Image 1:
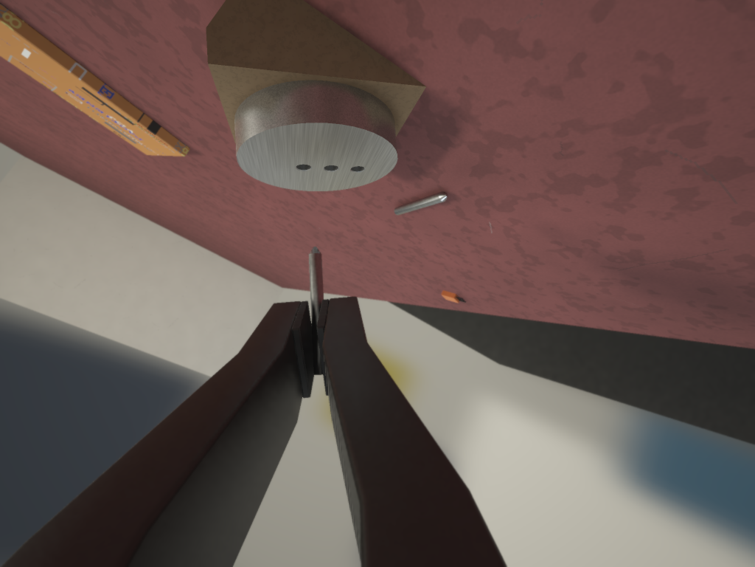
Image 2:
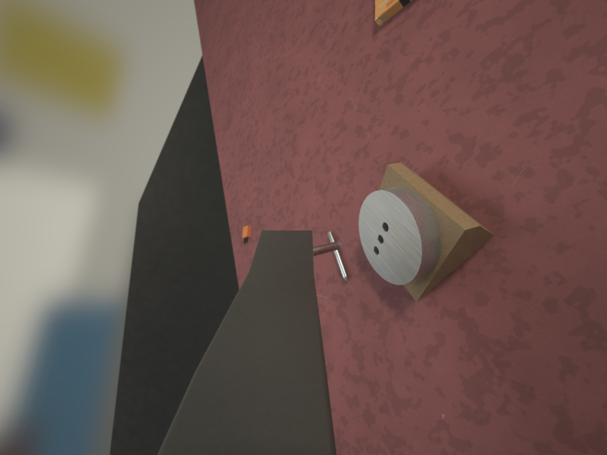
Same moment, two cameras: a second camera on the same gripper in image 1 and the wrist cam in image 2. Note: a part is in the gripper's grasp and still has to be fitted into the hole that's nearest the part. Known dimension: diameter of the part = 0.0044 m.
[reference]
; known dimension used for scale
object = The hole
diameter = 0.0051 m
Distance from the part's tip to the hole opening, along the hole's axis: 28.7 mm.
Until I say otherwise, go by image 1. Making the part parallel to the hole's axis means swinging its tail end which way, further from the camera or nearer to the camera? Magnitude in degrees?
2° further

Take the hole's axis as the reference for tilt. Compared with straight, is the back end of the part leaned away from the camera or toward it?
Toward the camera

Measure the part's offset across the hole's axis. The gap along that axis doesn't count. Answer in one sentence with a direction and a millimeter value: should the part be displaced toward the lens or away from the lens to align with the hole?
It should be displaced 2.5 mm away from the lens.

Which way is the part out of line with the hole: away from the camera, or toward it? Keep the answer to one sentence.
It is out of line toward the camera.
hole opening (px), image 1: (303, 167)
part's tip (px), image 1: (314, 246)
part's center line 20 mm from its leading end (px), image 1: (317, 305)
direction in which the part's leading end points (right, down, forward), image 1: [-0.06, -0.99, 0.09]
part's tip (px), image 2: (341, 244)
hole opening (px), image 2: (385, 227)
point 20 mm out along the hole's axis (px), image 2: (354, 234)
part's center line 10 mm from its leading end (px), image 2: (324, 248)
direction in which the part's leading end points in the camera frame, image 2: [0.91, -0.20, 0.37]
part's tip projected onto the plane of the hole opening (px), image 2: (387, 232)
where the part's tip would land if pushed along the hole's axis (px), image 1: (309, 164)
